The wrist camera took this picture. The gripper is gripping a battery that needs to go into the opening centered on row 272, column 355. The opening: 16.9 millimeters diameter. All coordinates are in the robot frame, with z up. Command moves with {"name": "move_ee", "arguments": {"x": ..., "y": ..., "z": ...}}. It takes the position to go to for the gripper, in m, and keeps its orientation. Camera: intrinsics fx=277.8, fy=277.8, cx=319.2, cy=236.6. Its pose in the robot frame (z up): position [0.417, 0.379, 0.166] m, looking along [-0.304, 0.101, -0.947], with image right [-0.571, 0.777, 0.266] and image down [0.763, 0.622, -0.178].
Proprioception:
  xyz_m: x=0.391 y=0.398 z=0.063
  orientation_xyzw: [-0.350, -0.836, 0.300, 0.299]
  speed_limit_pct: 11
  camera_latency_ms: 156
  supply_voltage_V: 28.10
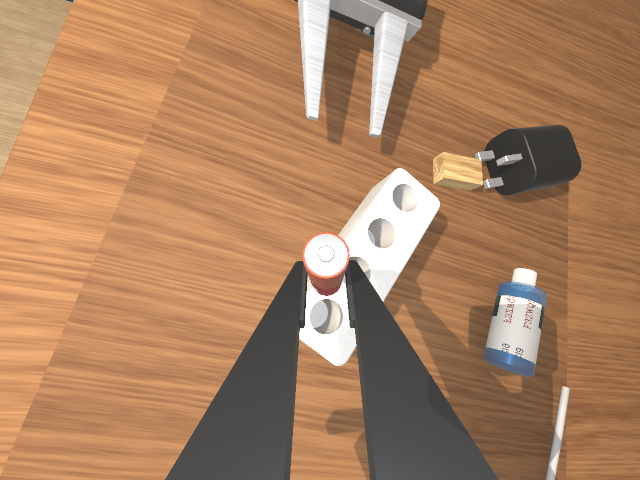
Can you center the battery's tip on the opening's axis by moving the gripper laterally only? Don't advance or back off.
{"name": "move_ee", "arguments": {"x": 0.376, "y": 0.410, "z": 0.063}}
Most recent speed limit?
11%
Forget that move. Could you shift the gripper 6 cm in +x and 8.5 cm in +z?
{"name": "move_ee", "arguments": {"x": 0.451, "y": 0.398, "z": 0.148}}
